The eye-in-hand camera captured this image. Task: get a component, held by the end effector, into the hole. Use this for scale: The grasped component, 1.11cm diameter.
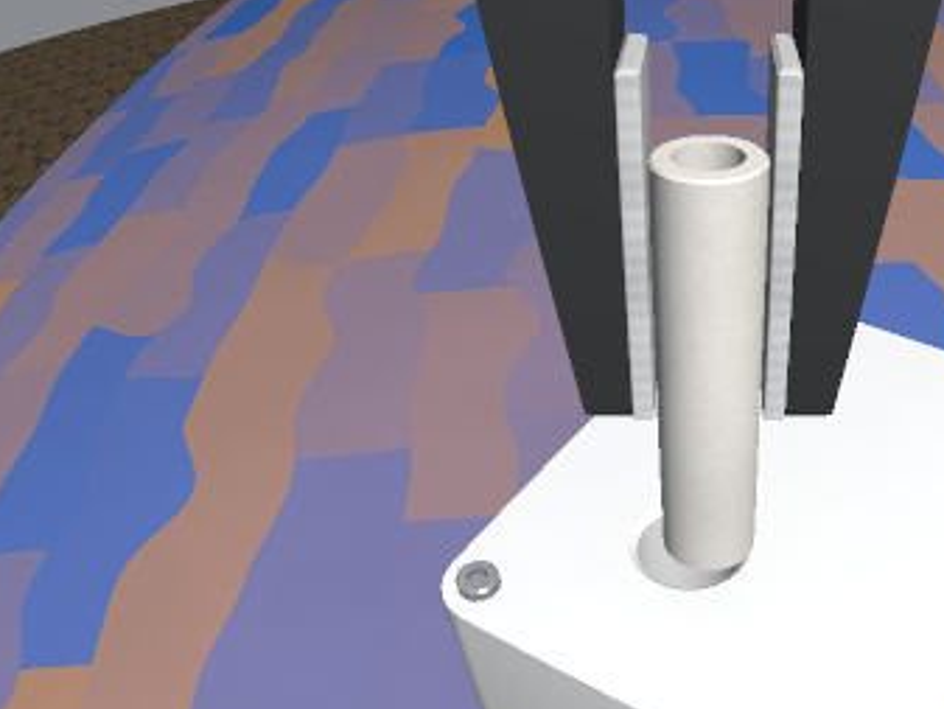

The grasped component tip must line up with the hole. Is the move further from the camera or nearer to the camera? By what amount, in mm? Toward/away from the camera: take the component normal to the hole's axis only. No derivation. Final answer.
further, 6 mm
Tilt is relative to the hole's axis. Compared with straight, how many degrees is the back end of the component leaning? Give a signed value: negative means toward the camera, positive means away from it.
+2°
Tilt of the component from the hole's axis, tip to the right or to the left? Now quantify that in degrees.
0 degrees
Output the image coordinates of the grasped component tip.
[708, 537]
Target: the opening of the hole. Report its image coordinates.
[689, 542]
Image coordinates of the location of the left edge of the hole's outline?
[636, 542]
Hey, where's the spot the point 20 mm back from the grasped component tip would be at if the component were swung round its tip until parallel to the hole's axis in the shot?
[708, 411]
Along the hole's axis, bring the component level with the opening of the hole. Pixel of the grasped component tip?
[708, 575]
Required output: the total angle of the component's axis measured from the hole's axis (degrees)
2 degrees
